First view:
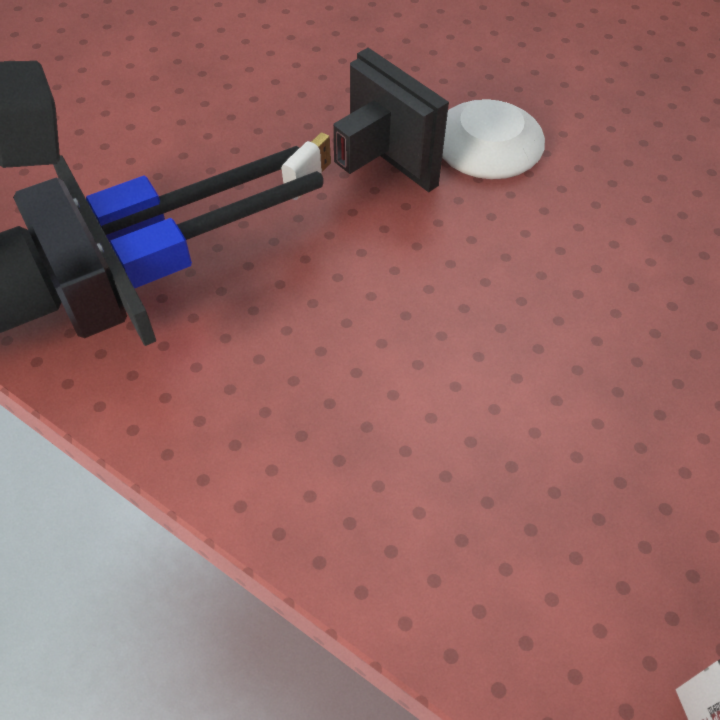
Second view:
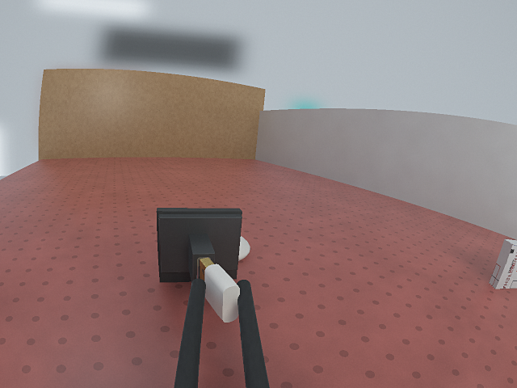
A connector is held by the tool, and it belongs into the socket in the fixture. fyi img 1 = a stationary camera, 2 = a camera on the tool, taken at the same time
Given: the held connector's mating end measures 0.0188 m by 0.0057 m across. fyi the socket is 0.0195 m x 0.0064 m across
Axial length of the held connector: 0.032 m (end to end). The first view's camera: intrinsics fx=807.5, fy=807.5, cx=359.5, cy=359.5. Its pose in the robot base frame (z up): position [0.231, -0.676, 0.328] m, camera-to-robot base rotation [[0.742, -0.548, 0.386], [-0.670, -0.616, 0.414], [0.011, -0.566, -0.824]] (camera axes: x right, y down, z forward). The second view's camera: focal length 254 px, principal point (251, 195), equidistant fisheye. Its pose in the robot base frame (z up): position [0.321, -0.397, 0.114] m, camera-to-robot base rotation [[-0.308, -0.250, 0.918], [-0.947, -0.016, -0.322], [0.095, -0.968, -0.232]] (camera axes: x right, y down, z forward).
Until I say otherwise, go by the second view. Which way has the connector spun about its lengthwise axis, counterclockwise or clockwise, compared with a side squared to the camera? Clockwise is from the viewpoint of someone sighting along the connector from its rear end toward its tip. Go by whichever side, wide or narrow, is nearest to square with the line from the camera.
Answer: Clockwise
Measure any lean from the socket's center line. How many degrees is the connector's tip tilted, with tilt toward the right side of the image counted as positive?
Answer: -13.6°
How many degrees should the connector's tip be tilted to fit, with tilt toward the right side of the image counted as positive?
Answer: 13.6°
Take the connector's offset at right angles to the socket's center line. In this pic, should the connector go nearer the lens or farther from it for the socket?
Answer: Farther
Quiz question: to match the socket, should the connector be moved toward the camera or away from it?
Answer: Away from it
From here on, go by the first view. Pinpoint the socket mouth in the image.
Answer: (341, 149)
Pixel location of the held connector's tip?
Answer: (326, 147)
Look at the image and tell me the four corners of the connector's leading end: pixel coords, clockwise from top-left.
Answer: (320, 131), (329, 135), (331, 163), (322, 159)
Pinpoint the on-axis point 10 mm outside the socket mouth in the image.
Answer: (327, 158)
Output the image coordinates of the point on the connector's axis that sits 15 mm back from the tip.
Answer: (309, 163)
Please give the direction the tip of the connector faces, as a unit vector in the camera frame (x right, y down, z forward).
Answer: [0.56, -0.68, 0.48]
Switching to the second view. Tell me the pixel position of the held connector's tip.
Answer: (204, 272)
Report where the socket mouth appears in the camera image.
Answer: (203, 272)
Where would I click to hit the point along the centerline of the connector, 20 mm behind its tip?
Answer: (219, 291)
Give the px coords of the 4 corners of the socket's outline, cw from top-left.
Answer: (198, 258), (209, 258), (208, 285), (198, 285)
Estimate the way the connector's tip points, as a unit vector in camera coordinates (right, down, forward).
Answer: [-0.53, -0.25, 0.81]
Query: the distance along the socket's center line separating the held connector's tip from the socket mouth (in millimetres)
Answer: 10
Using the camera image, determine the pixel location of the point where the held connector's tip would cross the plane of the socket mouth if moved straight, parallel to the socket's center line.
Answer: (202, 264)
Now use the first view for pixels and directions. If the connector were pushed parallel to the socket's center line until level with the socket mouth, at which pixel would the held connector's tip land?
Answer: (339, 139)
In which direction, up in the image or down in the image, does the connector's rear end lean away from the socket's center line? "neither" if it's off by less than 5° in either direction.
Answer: Down
